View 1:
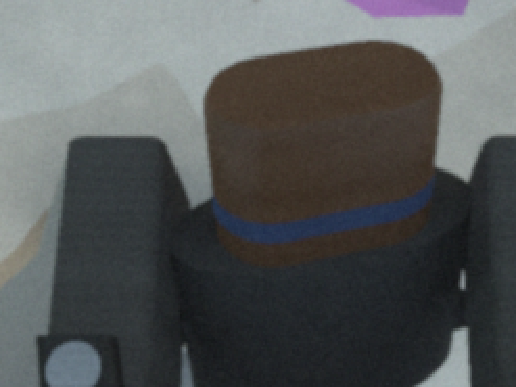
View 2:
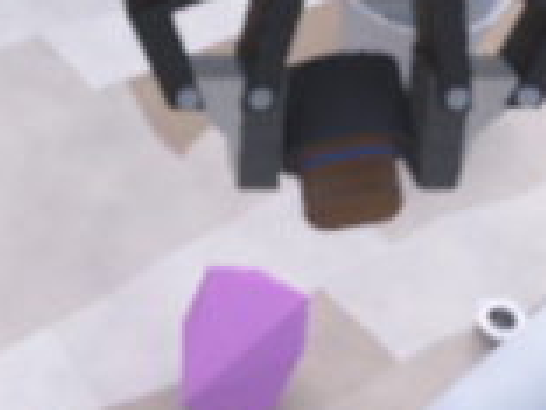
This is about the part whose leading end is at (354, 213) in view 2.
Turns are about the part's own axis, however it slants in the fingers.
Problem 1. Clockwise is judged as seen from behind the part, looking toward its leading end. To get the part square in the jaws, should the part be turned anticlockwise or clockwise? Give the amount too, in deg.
16° anticlockwise
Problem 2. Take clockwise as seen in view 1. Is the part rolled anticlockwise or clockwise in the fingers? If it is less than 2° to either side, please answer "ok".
anticlockwise
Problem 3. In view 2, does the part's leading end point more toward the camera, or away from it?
toward
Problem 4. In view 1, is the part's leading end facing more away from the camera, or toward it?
toward
